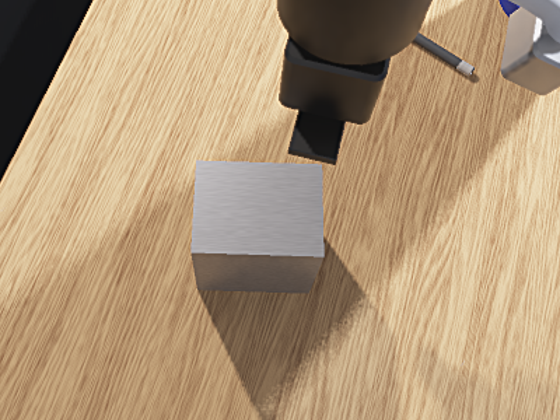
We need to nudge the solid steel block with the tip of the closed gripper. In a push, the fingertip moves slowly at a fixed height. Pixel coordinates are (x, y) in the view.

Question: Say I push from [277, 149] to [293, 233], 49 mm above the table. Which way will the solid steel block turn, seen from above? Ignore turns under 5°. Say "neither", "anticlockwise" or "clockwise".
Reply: clockwise
